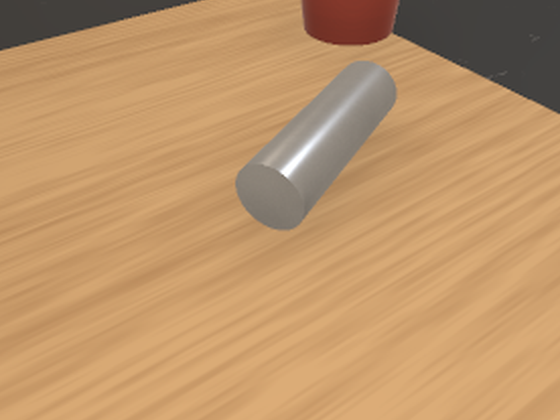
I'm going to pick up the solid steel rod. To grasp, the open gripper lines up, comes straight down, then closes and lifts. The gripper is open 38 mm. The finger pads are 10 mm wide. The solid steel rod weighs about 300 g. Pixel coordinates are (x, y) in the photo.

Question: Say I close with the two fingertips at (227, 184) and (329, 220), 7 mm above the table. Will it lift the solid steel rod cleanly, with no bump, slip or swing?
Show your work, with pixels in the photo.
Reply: Way in: clear.
The fingers overlap it by 18 mm from their tips.
Width at the pads: 25 mm
Once gripped, the pads press on it head-on.
Weight: about 300 g
Center of mass: (324, 136), 34 mm horizontally from the middle of where it's gripped
The pads can hold that.
Answer: Yes.
